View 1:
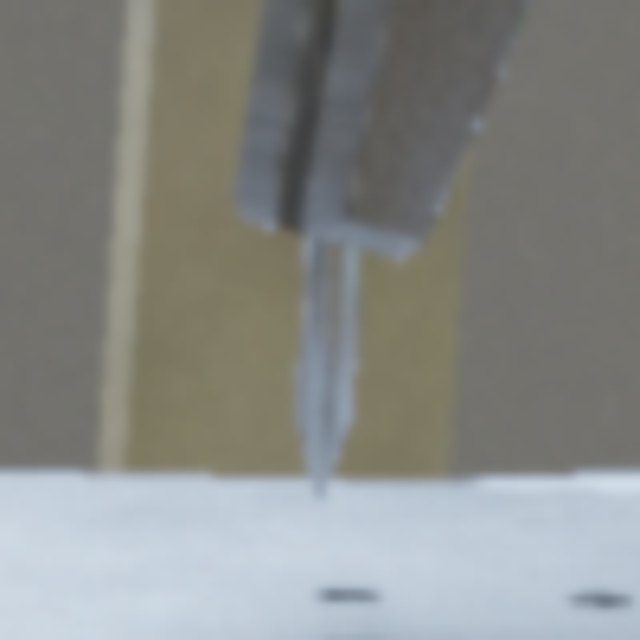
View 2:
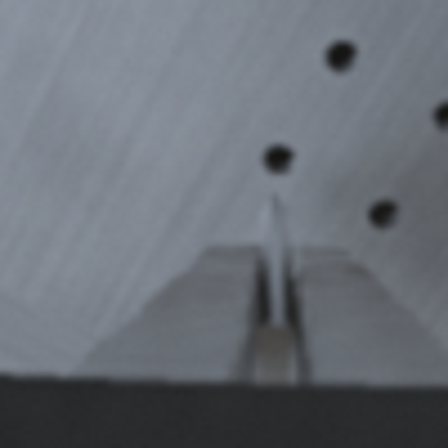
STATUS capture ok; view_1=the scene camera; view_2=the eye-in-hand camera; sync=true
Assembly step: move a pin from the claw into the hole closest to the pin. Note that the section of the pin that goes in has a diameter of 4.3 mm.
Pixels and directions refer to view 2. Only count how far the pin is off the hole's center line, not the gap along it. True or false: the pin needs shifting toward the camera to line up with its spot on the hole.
True

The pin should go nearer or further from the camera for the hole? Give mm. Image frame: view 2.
Nearer, 3 mm.
